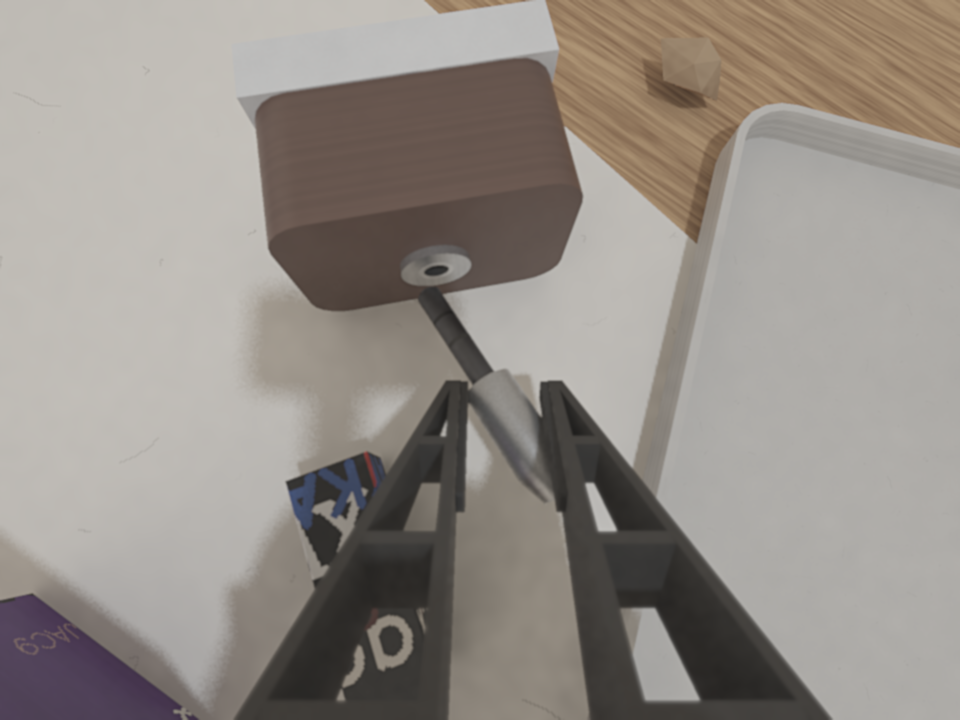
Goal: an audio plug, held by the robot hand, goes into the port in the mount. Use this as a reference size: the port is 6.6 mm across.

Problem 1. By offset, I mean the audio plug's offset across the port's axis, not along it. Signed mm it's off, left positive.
3 mm

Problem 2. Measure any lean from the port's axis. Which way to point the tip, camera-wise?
Toward the camera.

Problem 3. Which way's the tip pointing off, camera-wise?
Away from the camera.

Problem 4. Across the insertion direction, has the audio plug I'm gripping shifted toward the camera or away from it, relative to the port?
It has shifted away from the camera.

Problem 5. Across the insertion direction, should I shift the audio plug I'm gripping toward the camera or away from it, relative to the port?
I should shift it toward the camera.

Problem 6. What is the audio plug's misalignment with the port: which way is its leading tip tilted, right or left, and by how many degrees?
Left, 20 degrees

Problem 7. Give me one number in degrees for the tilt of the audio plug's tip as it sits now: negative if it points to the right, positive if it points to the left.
+20°
